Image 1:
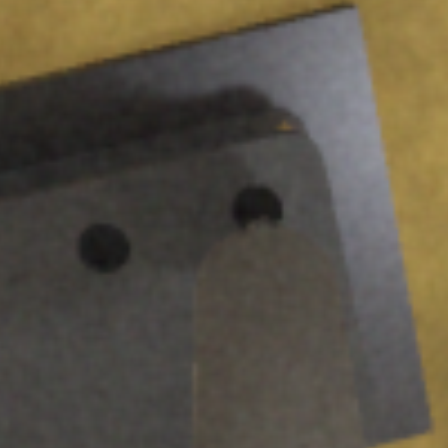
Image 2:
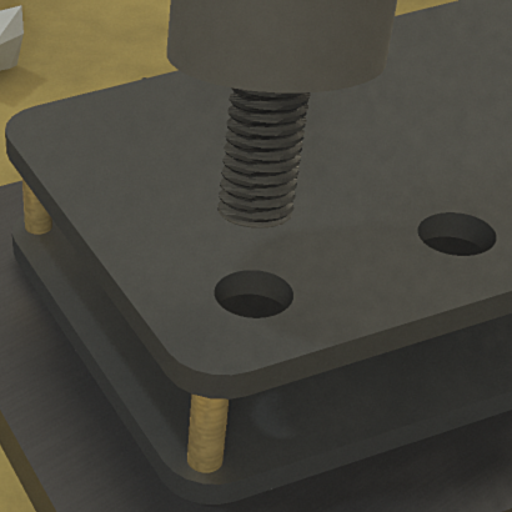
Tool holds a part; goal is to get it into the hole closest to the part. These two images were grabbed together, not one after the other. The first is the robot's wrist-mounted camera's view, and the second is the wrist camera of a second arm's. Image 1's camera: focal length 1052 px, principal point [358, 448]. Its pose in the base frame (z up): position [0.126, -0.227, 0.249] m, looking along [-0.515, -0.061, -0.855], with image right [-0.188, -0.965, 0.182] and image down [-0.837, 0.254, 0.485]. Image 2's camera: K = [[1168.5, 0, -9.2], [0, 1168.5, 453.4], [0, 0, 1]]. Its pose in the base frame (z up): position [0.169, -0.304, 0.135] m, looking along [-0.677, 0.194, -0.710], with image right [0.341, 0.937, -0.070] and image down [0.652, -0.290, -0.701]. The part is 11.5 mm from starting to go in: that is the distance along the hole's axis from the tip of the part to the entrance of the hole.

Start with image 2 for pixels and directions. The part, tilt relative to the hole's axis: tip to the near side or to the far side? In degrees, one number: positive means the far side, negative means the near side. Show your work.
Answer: If it were straight, the part would be seen about 56° from end-on
It's seen about 66° from end-on
Its back end leans 66 - 56 = 10° to the far side, so its tip points to the near side
Answer: -10
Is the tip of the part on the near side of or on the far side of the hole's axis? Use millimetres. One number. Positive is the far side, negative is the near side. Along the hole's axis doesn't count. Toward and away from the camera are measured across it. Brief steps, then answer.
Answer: Image 2: tip at [254, 213], hole at [253, 293]
Image 1: tip at [263, 239], hole at [256, 210]
Let g be the gap along the axis, d the offset away from image 2's camera, and s the offset to the right in image 2
s ≈ -1.0 mm
In image 2 it looks 10.5 mm out along the axis: 0.79 g + 0.61 d = 10.5
In image 1 it looks -0.5 mm across the axis (right is positive): -0.61 d - 0.8 s = -0.5
Solving: g = 11.6 mm, d = 2.1 mm
Answer: 2.1
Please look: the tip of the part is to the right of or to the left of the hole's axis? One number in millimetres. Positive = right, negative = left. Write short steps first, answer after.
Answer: Tip at [254, 213], hole at [253, 293]
Gap along the axis ≈ 11.5 mm
Pushed straight in, it lands at [247, 283]
Its miss has a component of 7.6 px left
Scale that way ≈ 7.39 px/mm
Offset = 7.6 / 7.39 = 1.0 mm
Answer: -1.0
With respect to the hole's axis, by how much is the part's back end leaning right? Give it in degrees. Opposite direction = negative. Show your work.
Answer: Tip at [254, 213]
20 mm back along its center line: [274, 60]
If it were straight, that would be at [269, 71]
The difference has a component of 3.1 px right
At about 8.47 px/mm, that's 3.1 / 8.47 = 0.4 mm
Its back end leans asin(0.4 / 20) = 1° that way, so its tip points left
Answer: 1
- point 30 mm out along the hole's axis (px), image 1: [273, 258]
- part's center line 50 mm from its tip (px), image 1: [273, 381]
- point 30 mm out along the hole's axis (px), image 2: [276, 92]
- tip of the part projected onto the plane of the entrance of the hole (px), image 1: [258, 222]
